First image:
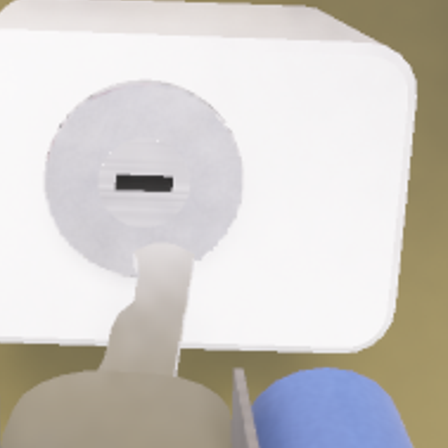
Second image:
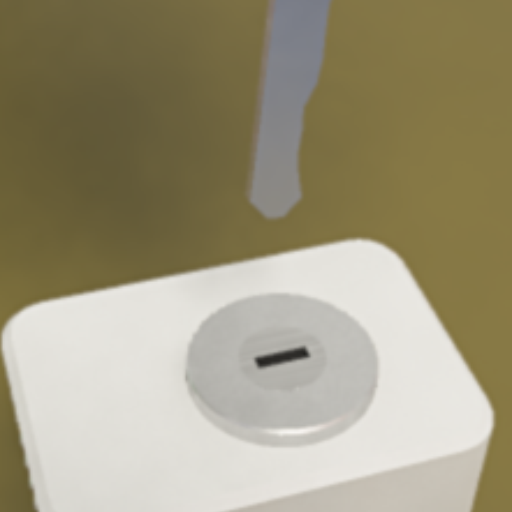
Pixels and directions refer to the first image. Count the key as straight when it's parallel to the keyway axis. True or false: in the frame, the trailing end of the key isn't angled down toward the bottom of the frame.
False

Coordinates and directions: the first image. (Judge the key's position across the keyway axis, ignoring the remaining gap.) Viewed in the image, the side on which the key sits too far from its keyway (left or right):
Right

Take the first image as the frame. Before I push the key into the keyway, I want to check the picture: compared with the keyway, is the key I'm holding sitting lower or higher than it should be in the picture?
lower

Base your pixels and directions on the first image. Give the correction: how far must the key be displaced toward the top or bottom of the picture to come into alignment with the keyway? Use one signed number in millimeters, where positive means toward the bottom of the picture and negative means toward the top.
-1.4 mm

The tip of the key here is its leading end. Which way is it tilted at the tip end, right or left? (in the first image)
right

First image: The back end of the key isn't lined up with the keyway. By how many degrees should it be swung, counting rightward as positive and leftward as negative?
+8°
